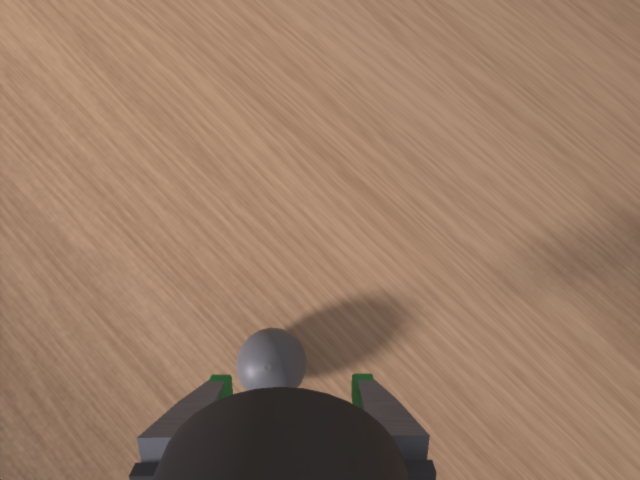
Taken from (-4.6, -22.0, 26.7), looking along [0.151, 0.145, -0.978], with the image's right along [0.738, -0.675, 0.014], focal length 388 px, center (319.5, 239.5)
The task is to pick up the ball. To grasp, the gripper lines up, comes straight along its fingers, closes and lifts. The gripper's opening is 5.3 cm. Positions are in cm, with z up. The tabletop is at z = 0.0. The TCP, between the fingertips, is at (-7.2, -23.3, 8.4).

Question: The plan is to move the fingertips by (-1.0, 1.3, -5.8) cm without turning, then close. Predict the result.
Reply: It's held firmly, and lifts cleanly.

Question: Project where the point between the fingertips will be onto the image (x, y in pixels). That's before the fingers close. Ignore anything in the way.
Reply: (270, 365)

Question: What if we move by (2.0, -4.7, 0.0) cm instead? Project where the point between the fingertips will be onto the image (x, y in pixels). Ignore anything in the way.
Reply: (398, 435)

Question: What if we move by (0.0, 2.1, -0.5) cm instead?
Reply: (262, 348)
